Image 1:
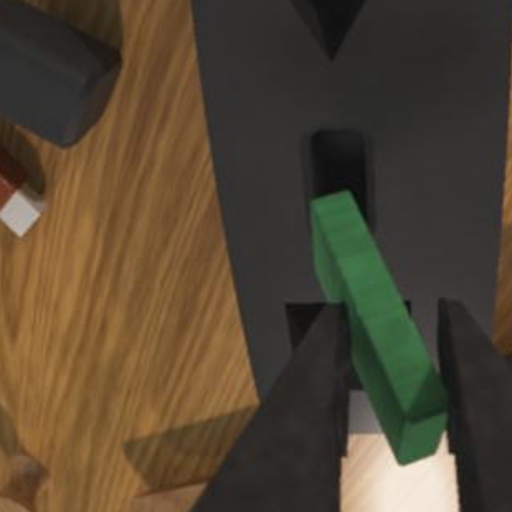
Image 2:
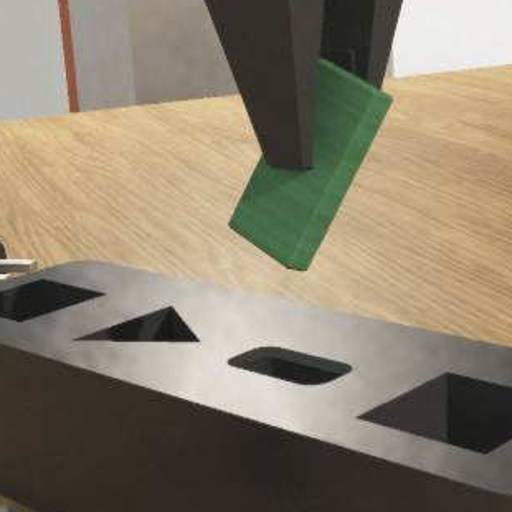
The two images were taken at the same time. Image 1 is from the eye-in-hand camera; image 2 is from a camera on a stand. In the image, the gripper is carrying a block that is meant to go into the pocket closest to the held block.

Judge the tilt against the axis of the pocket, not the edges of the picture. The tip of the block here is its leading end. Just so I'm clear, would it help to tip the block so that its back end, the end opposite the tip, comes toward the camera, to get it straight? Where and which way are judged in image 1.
Yes
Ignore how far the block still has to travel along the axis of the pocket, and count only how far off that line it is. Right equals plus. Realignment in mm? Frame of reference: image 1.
0.7 mm
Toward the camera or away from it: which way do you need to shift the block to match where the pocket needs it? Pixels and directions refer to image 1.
Away
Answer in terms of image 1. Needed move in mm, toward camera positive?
-5.1 mm
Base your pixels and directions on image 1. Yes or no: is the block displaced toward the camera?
Yes
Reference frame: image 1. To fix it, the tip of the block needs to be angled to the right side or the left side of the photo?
It needs to be angled to the right side.
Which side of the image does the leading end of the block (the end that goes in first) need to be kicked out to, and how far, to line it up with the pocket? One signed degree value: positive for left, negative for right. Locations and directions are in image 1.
-24°
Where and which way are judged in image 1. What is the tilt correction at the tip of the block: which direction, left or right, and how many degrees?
Right, 24°
